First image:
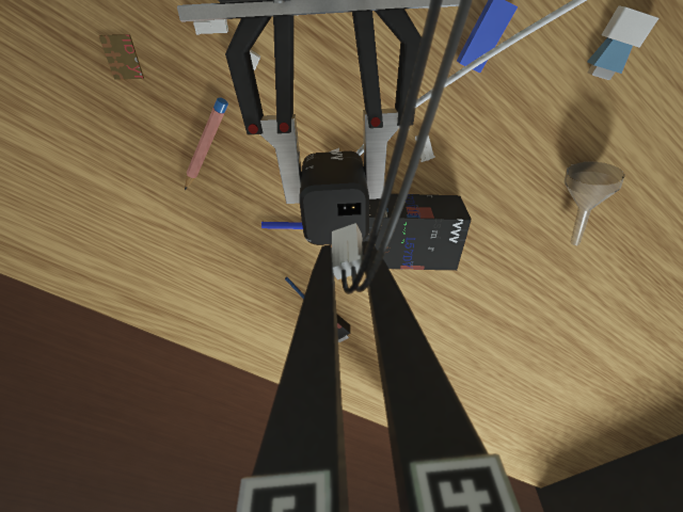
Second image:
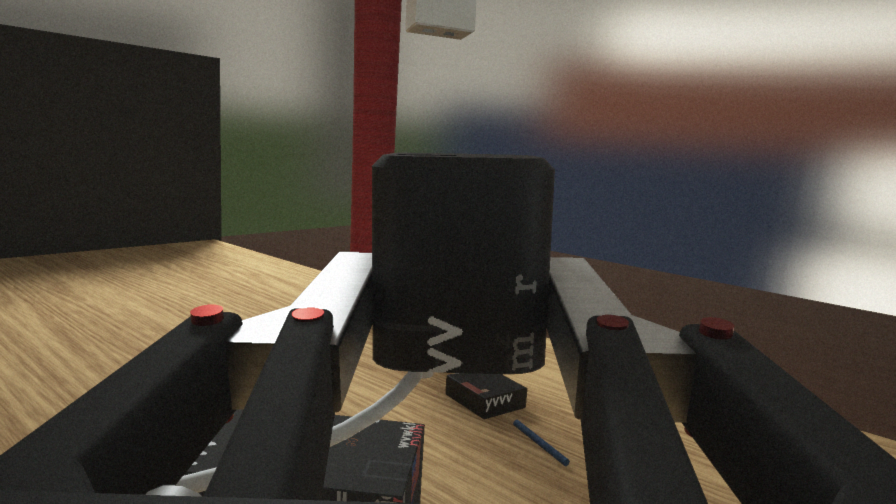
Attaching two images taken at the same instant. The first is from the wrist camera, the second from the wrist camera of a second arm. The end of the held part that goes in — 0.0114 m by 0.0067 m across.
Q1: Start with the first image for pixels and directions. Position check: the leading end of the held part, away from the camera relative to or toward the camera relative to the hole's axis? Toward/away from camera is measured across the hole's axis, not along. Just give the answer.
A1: Toward
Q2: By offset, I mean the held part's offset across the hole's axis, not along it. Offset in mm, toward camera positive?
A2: 2.3 mm
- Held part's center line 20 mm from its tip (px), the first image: [348, 263]
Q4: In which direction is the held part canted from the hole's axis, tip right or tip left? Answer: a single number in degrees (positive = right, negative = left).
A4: 2
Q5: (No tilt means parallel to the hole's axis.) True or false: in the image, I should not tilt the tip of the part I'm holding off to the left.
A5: False
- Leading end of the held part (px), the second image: [439, 32]
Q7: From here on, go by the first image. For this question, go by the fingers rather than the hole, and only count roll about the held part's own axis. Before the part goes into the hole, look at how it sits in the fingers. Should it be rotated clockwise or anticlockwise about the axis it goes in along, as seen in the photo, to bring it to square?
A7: It should be rotated clockwise.
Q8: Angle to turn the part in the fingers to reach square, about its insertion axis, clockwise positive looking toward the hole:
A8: +19°
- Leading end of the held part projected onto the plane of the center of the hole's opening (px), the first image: [344, 205]
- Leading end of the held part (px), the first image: [346, 232]
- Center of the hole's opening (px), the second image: [426, 155]
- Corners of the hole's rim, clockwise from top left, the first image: [337, 204], [361, 202], [361, 214], [337, 216]
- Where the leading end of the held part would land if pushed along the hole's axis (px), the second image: [437, 155]
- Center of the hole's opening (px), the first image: [349, 209]
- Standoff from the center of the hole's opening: 22.6 mm
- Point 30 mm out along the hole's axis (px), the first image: [353, 245]
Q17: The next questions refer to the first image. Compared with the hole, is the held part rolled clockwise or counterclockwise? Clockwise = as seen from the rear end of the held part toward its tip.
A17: Counterclockwise
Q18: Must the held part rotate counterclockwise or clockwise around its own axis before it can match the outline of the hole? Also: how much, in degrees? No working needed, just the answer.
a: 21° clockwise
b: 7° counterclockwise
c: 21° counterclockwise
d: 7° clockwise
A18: a
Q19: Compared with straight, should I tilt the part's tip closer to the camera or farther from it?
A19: Farther from the camera.
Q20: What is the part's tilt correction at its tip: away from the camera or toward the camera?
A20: The tip needs 5° away from the camera.
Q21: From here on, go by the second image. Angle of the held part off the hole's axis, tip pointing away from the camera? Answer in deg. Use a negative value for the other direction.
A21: -5
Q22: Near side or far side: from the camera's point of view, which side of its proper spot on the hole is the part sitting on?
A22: Near side
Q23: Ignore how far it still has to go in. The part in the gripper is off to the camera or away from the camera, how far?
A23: To the camera, 2.3 mm.
